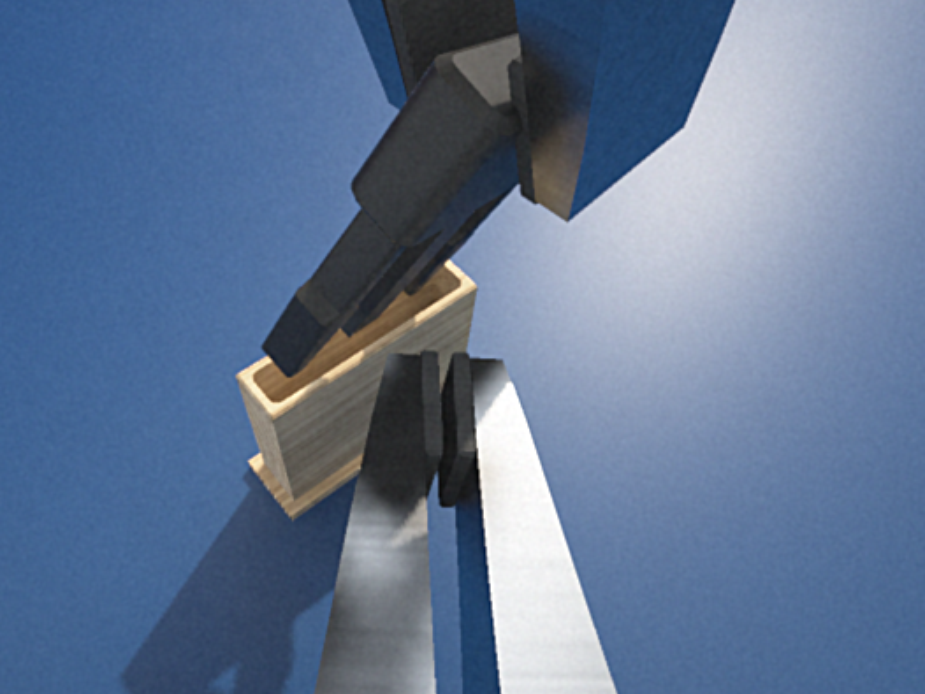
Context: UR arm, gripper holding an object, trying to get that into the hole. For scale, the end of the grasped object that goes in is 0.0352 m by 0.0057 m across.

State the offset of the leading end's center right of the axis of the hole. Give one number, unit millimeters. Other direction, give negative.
-1.7
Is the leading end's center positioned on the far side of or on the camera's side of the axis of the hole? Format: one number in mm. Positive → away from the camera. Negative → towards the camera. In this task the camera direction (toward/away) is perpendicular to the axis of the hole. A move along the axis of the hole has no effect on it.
-3.5
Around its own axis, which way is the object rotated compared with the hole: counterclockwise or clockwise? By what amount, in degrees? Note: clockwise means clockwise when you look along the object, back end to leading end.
counterclockwise, 11°
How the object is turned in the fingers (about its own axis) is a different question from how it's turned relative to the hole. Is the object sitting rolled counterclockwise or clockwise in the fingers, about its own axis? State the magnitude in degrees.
counterclockwise, 18°
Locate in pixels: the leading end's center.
(348, 314)
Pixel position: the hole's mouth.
(361, 327)
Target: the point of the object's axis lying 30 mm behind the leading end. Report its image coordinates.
(474, 165)
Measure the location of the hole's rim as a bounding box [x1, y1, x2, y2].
[248, 258, 465, 407]
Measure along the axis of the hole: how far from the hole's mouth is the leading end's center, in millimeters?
8.0 mm
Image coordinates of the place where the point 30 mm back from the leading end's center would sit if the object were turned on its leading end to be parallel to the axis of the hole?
(337, 141)
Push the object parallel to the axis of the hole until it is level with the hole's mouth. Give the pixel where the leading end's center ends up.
(351, 347)
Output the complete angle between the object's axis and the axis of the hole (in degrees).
30°
